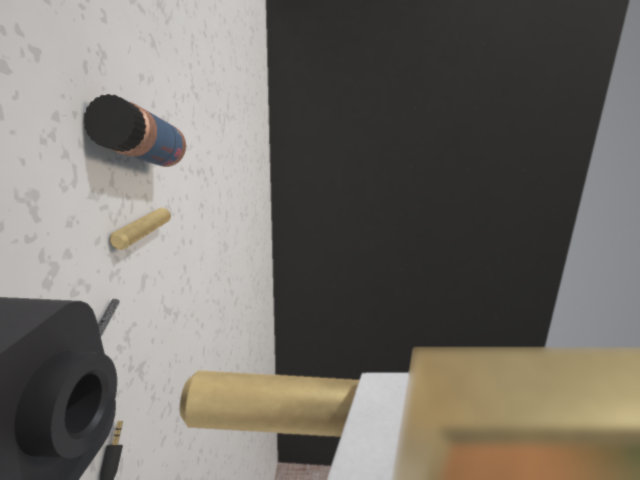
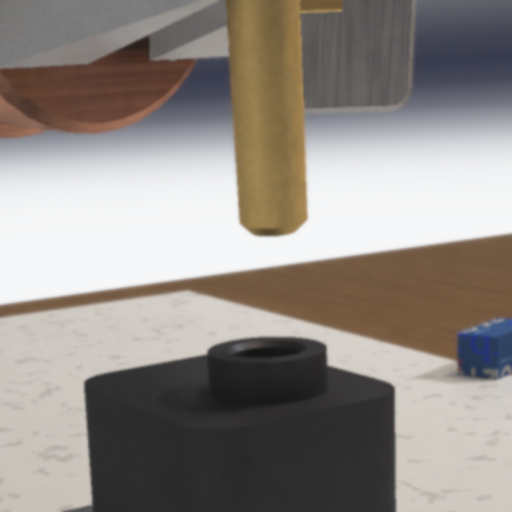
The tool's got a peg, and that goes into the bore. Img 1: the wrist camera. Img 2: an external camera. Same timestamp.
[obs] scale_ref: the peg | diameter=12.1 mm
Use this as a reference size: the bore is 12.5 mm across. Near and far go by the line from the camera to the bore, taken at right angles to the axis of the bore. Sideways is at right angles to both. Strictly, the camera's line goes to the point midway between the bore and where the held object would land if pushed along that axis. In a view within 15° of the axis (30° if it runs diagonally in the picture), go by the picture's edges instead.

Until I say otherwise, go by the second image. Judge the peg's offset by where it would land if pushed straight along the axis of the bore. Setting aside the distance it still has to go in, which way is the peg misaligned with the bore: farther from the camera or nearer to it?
Nearer
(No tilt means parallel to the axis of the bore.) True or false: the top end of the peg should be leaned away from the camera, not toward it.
True
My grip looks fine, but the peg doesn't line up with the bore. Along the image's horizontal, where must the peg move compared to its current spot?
To the left of it.
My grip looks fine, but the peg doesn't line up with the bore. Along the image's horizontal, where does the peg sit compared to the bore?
To the right of it.
